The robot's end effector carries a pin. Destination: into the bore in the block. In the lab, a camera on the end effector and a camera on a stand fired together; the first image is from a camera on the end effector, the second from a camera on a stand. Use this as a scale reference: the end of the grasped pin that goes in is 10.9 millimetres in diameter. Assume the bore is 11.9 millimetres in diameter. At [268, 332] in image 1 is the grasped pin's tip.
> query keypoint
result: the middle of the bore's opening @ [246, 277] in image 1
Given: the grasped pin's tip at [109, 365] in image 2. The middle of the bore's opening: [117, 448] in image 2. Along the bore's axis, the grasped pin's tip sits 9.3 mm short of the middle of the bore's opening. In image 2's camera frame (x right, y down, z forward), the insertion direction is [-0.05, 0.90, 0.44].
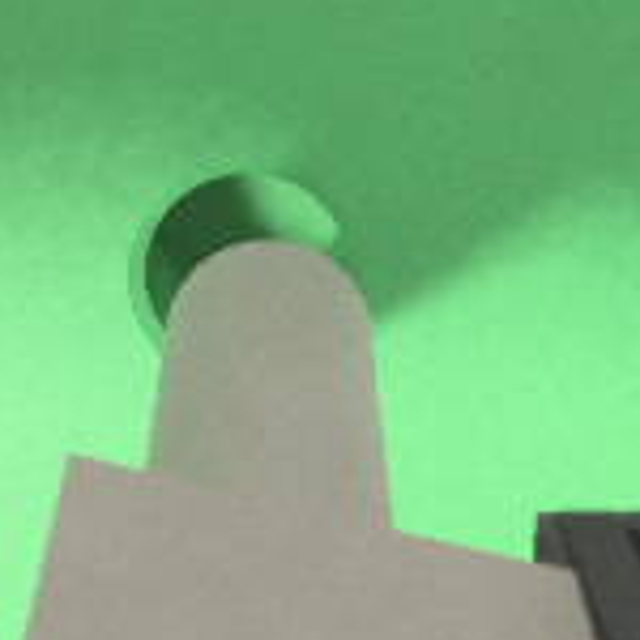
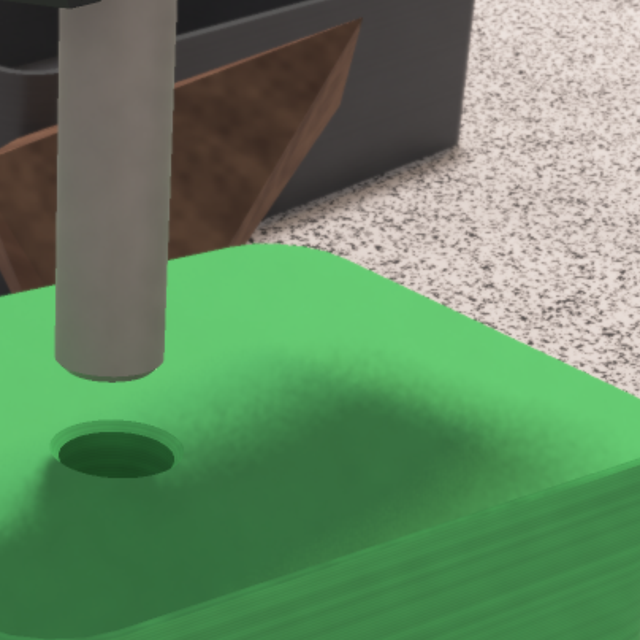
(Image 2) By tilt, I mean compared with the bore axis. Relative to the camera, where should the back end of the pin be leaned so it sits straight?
Toward the camera
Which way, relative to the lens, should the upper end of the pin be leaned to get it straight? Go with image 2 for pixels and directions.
Toward the lens
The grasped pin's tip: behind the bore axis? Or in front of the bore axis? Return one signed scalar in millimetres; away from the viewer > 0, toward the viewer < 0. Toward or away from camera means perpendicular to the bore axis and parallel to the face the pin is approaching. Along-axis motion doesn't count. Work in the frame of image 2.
-0.5
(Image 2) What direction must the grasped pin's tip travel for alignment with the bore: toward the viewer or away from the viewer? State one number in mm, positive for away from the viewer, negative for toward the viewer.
0.5
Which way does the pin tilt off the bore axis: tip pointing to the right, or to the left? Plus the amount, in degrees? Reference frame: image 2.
Right, 1°
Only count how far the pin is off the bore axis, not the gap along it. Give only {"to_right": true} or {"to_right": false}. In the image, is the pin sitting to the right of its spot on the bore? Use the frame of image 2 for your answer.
{"to_right": false}
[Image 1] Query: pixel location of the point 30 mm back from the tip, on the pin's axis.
[263, 570]
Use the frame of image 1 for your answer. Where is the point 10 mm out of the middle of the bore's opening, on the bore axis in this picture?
[247, 326]
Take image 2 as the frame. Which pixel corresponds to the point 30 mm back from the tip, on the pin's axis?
[116, 67]
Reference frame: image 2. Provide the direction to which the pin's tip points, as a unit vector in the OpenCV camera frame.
[-0.04, 0.91, 0.40]
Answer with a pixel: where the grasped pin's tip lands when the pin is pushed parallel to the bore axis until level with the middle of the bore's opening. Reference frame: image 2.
[105, 450]
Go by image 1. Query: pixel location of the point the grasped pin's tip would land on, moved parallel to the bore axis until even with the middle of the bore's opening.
[266, 286]
